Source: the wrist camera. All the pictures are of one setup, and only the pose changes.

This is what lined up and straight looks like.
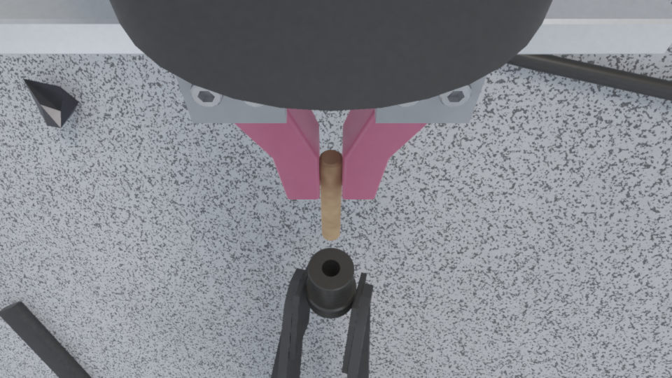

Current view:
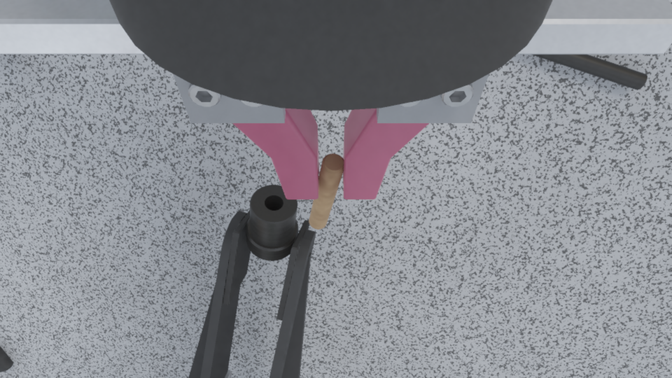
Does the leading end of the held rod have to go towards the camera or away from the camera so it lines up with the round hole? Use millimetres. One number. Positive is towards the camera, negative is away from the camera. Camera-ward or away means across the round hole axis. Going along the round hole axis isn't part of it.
-13
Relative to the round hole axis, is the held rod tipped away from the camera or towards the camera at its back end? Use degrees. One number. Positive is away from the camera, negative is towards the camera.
-10
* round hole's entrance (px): (273, 202)

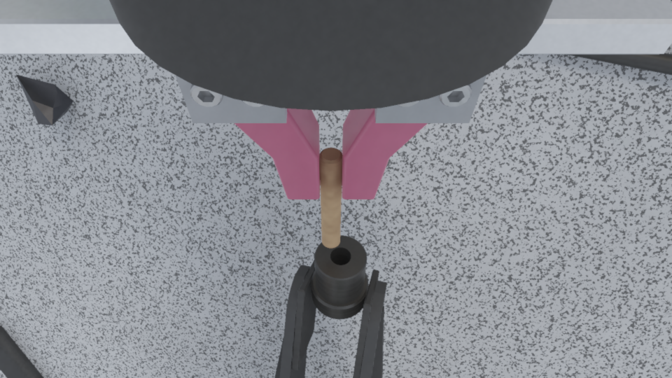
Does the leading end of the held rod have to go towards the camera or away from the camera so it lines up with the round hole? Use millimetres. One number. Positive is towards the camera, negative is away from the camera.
1
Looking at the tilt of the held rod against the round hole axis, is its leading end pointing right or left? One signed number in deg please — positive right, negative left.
0
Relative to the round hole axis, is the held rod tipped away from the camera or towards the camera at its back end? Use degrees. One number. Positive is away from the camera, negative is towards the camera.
0
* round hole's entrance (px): (340, 256)
